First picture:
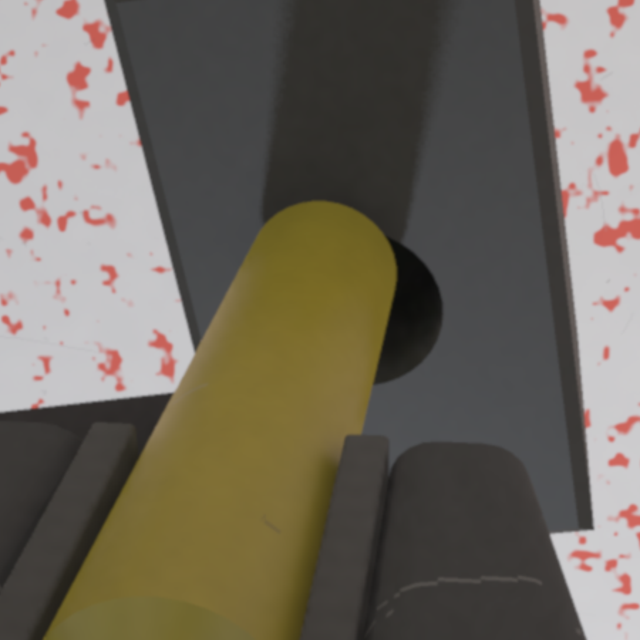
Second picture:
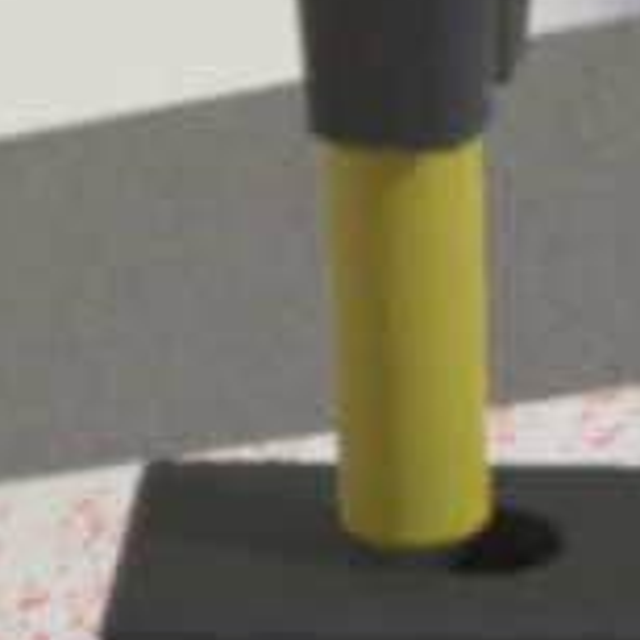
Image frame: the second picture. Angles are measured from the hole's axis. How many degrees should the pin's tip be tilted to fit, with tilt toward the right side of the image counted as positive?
-3°
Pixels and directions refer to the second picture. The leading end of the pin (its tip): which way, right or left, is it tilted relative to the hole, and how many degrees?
Right, 3°
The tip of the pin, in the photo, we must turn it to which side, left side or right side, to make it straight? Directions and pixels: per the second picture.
left
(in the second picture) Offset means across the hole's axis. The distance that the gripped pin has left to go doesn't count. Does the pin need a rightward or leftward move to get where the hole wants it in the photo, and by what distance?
Rightward, 4 mm
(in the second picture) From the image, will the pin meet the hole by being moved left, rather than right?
No
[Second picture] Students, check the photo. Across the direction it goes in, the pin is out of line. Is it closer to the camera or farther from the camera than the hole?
Closer
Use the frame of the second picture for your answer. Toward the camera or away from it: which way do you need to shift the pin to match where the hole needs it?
Away
